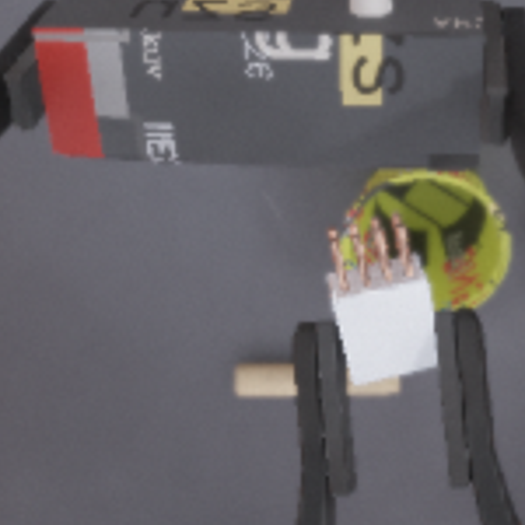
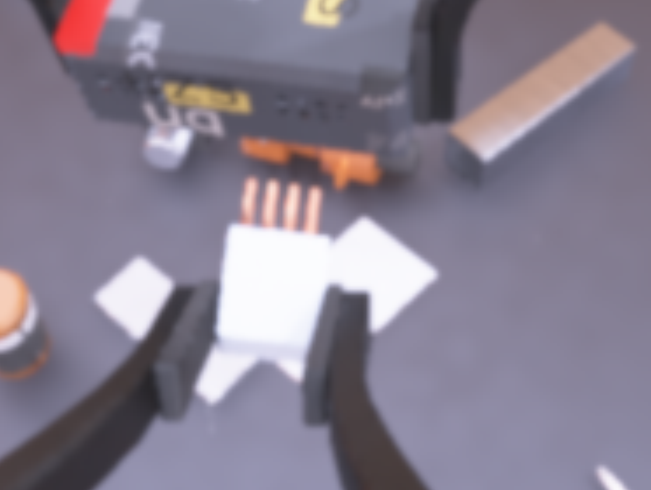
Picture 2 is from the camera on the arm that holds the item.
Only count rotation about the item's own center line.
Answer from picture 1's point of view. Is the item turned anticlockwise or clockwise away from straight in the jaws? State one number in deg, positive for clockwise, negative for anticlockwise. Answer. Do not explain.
-14
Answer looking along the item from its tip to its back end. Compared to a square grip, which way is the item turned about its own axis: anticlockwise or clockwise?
anticlockwise
